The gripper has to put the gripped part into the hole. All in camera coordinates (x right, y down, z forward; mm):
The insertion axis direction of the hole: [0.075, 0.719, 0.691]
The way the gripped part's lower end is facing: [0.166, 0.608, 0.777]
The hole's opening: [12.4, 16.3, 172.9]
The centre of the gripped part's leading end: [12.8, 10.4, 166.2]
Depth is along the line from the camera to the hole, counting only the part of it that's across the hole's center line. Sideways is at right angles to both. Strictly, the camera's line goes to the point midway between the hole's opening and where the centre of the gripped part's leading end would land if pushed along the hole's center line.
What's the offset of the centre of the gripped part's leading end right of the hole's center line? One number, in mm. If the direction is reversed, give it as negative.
1.0
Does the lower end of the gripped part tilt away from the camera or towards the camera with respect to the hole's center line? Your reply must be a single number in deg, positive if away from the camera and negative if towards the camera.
8
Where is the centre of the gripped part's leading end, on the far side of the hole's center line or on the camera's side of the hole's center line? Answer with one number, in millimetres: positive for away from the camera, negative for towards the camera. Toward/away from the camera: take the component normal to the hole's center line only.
-0.7
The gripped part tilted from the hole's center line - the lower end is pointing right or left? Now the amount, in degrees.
5° right
